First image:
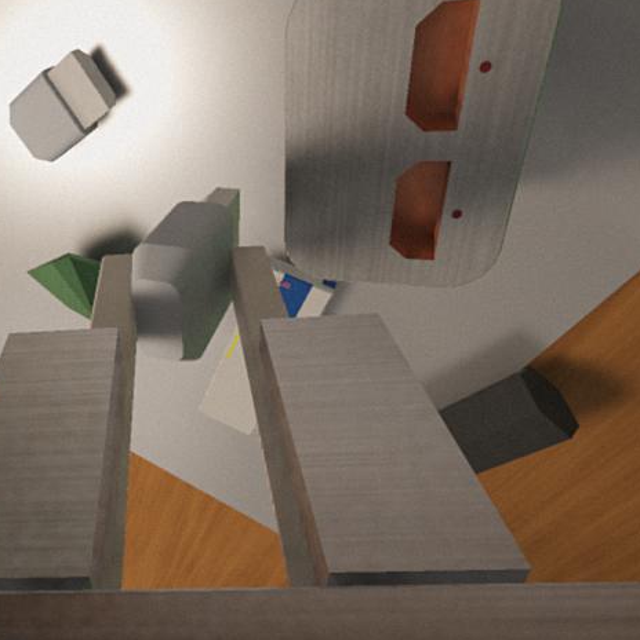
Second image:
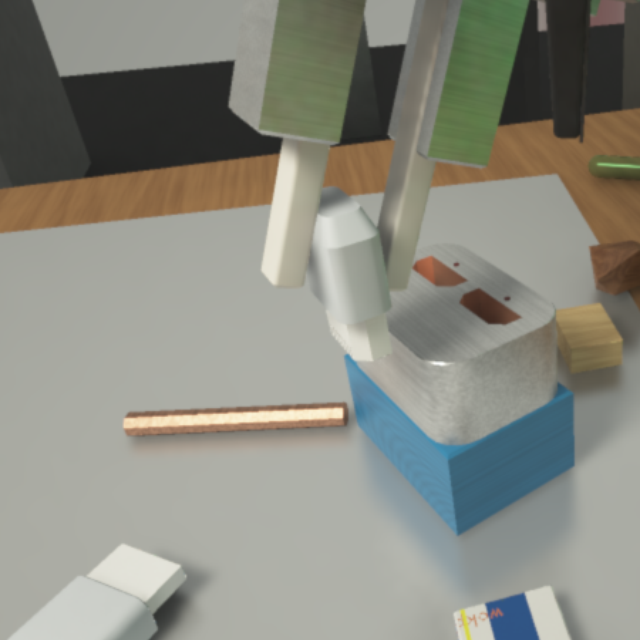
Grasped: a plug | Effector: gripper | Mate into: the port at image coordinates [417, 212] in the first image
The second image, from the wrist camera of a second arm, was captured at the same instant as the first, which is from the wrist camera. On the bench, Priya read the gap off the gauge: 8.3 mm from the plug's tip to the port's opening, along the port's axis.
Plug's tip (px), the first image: [221, 231]
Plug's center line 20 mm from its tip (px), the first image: [194, 269]
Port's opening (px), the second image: [486, 307]
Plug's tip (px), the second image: [358, 340]
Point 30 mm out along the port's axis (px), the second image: [479, 220]
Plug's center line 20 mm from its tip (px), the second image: [345, 277]
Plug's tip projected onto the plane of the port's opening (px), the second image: [363, 365]
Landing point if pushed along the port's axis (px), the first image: [230, 217]

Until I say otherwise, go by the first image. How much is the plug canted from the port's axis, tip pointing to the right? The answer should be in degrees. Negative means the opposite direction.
1

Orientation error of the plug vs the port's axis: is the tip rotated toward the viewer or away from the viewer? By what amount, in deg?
0 deg

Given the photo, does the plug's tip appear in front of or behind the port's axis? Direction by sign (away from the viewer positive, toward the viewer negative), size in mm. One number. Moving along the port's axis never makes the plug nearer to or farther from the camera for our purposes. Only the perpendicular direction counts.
15.1

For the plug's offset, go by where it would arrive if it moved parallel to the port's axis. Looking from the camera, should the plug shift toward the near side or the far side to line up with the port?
Near side

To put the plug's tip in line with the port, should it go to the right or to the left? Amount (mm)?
Right, 41.0 mm

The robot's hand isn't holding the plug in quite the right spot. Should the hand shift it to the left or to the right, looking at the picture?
It should shift it to the right.

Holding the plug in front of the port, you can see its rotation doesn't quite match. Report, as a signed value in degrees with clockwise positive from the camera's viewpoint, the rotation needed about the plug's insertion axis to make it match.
-3 degrees

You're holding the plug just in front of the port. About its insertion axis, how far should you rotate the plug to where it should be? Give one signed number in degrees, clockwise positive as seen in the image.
-3°
